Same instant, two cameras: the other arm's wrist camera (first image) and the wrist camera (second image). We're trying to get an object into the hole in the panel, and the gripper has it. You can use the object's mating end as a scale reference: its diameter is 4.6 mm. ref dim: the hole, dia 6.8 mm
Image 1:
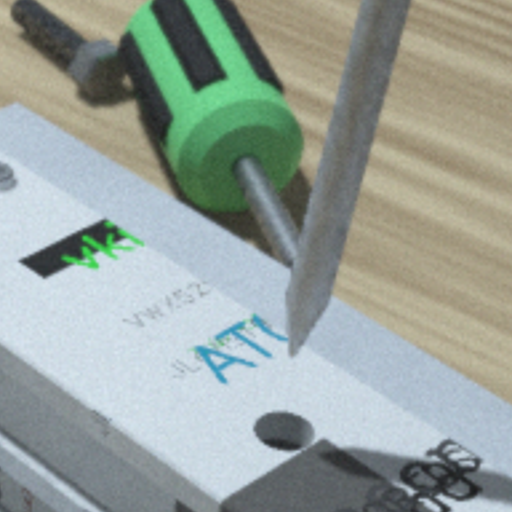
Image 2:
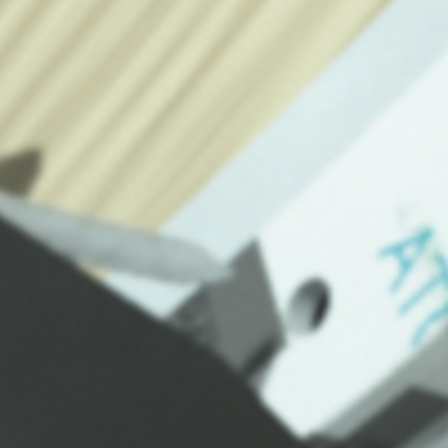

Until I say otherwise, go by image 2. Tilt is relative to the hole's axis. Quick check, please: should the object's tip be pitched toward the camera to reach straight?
Yes

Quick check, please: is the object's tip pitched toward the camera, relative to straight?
No

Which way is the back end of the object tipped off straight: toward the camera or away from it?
The back end is tipped toward the camera.

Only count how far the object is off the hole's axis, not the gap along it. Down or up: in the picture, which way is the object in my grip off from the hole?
up

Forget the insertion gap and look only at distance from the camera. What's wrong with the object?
Too far from the camera.

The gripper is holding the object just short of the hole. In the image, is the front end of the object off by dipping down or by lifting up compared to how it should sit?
up

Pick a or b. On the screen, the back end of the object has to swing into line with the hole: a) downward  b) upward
b
